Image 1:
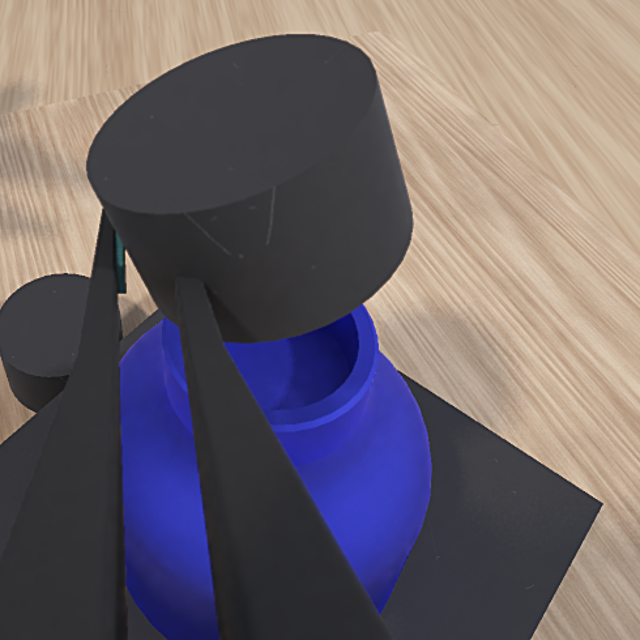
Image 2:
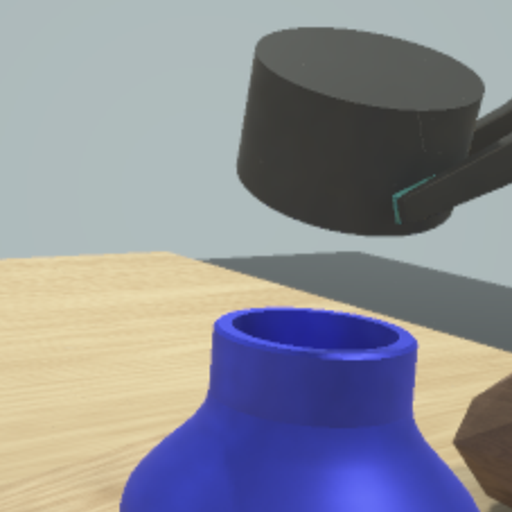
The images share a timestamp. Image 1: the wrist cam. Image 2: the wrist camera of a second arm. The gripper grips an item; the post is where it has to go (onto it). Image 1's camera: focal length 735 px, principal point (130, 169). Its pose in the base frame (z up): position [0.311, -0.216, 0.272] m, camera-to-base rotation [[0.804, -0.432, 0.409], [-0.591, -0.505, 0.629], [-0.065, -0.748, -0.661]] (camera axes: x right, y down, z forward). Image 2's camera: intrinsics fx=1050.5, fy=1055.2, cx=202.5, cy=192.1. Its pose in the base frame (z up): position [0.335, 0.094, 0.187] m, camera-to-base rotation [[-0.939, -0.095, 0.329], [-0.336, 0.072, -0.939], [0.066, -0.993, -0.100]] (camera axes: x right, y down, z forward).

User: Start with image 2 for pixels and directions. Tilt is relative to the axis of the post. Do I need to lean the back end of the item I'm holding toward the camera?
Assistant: No.

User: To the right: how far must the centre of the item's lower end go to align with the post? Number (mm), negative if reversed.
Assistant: -4.2

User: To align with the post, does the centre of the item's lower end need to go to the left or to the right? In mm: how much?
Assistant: 4.2 mm left

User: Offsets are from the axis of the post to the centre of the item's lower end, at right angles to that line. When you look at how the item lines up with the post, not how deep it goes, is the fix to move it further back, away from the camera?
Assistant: No

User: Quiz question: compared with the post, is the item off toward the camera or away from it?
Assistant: Away from it
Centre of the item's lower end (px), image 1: (272, 238)
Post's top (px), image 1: (268, 330)
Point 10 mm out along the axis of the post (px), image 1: (271, 302)
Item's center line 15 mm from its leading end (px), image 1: (248, 178)
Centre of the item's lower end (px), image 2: (344, 183)
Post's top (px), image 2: (314, 328)
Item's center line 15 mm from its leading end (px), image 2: (356, 124)
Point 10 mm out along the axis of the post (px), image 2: (318, 287)
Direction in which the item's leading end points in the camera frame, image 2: [-0.13, 0.89, 0.44]
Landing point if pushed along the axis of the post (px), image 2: (332, 329)
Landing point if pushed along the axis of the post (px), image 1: (262, 345)

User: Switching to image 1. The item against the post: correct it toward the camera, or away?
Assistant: away
